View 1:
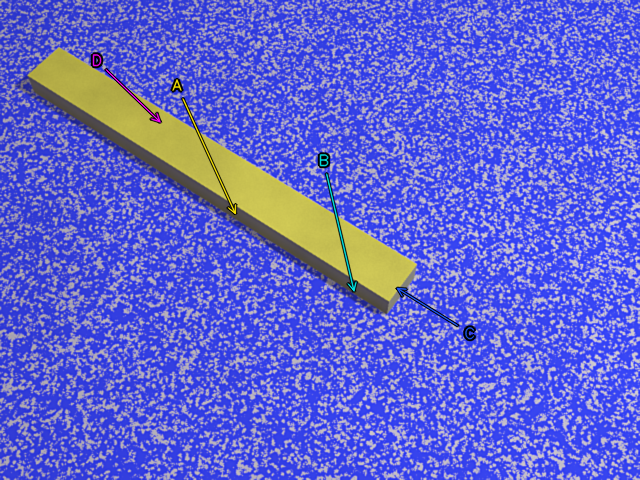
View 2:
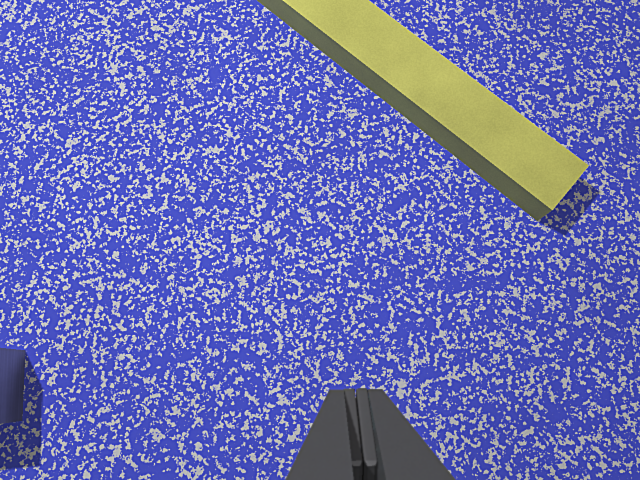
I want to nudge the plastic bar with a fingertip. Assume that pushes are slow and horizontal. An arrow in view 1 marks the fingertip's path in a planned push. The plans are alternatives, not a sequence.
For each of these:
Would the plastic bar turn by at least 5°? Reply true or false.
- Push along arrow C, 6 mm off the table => false
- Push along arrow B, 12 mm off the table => true
